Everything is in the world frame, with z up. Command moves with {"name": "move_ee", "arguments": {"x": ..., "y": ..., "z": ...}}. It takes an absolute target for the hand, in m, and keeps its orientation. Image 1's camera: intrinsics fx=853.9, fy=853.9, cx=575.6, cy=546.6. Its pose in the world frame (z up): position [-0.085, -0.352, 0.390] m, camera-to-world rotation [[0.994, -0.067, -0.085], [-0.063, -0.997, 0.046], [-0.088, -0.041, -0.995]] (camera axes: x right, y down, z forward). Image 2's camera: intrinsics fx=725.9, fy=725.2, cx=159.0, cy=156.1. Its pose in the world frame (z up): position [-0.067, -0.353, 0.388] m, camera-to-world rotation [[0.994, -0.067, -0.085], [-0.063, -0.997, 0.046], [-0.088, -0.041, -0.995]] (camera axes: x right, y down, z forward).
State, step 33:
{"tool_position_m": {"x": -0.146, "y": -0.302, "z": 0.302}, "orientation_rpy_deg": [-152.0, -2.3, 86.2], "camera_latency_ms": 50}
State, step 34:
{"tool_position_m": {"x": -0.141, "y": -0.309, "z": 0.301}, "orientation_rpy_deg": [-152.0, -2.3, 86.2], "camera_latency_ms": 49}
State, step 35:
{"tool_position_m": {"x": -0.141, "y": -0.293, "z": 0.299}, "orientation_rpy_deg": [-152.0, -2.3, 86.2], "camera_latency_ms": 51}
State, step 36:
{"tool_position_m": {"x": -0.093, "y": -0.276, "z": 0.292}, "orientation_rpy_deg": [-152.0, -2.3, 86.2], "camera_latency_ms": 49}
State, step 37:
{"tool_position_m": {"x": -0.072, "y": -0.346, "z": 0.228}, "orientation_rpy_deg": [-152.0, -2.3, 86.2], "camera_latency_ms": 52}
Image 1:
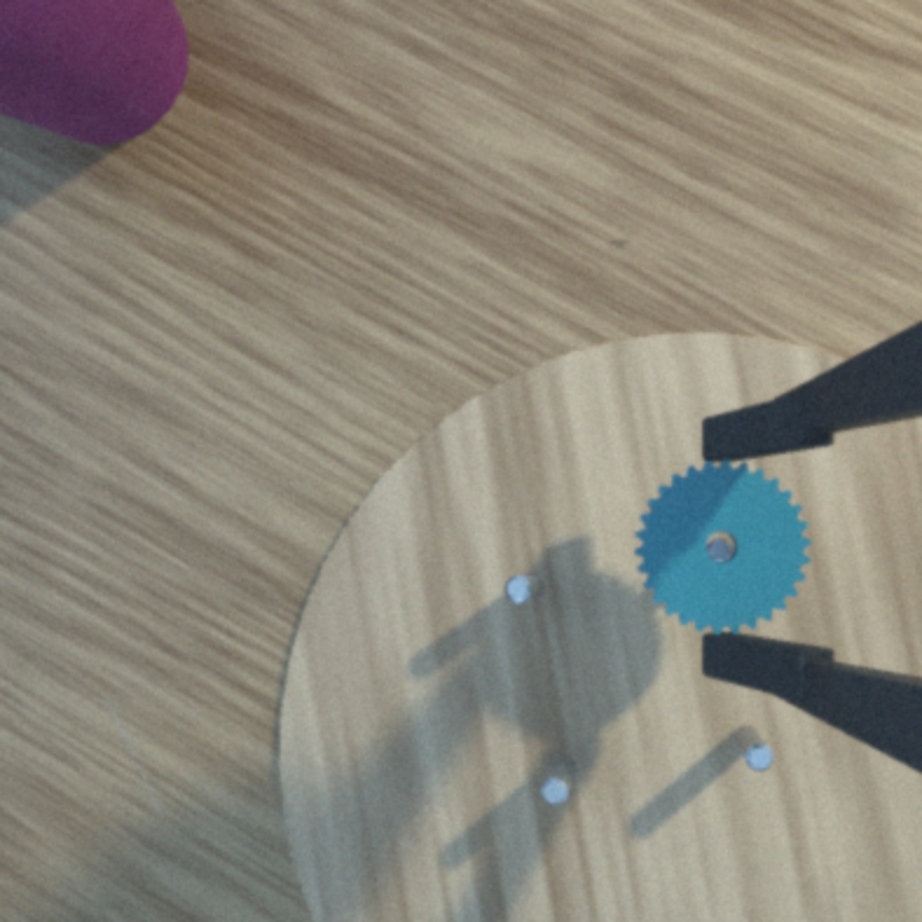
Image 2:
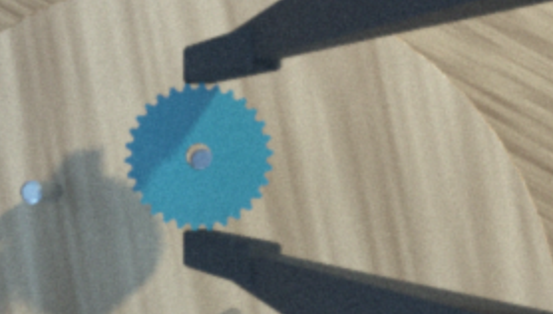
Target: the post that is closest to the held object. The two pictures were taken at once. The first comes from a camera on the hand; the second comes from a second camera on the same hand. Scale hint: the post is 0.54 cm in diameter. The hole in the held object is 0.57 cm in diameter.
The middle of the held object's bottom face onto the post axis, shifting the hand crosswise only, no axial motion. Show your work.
Now at {"x": -0.072, "y": -0.346, "z": 0.228}
Move by {"x": 0.000, "y": -0.001, "z": 0.000}
x: -0.072 + 0.000 = -0.072
y: -0.346 - 0.001 = -0.347
z: 0.228 + 0.000 = 0.228
Answer: {"name": "move_ee", "arguments": {"x": -0.072, "y": -0.347, "z": 0.228}}
